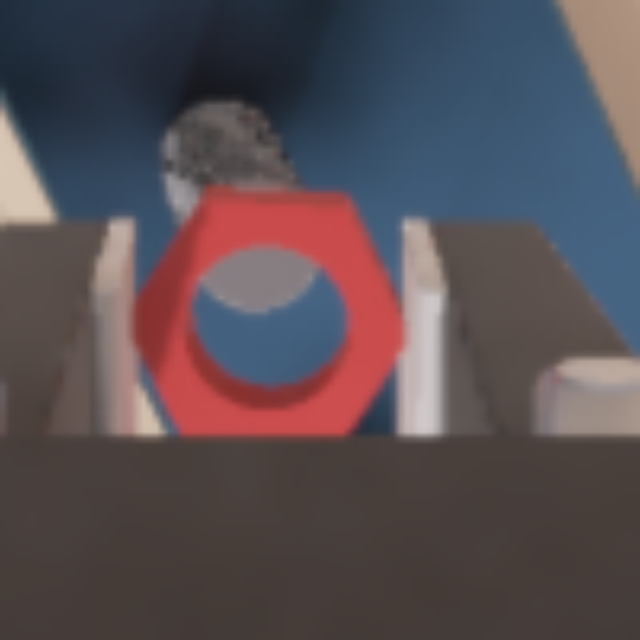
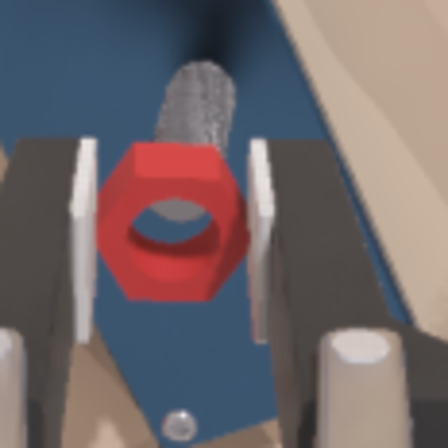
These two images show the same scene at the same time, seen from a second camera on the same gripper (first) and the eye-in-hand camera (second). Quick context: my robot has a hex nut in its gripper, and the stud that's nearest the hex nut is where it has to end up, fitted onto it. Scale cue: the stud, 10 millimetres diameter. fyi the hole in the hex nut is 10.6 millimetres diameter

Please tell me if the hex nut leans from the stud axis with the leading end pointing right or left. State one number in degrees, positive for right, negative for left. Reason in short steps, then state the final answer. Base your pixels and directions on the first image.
Leading end at (271, 307)
10 mm back along its center line: (265, 333)
If it were straight, that would be at (287, 346)
The difference has a component of 22.0 px left
At about 15.77 px/mm, that's 22.0 / 15.77 = 1.4 mm
Its tail end leans asin(1.4 / 10) = 8° that way, so its leading end points right
Final answer: 8
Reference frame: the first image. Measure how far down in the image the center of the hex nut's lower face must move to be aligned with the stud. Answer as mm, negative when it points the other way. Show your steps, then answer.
Leading end at (271, 307), stud at (257, 245)
Gap along the axis ≈ 9.7 mm
Pushed straight on, it lands at (258, 274)
Its miss has a component of 29.1 px down in the image
Scale that way ≈ 13.79 px/mm
Offset = 29.1 / 13.79 = 2.1 mm
Final answer: -2.1
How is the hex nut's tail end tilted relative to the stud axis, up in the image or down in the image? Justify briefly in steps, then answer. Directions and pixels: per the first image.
Leading end at (271, 307)
10 mm back along its center line: (265, 333)
If it were straight, that would be at (287, 346)
The difference has a component of 13.5 px up in the image
At about 15.32 px/mm, that's 13.5 / 15.32 = 0.9 mm
Its tail end leans asin(0.9 / 10) = 5° that way, so its leading end points down in the image
Final answer: Up
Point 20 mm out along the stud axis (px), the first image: (287, 315)
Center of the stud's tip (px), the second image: (178, 187)
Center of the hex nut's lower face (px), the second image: (170, 203)
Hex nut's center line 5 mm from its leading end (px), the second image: (172, 225)
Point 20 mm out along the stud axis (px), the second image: (161, 258)
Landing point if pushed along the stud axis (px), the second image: (178, 171)
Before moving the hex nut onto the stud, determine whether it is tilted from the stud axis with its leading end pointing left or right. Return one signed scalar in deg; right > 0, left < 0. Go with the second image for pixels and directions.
-9
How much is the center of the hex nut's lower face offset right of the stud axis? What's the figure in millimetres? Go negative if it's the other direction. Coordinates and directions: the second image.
-0.5
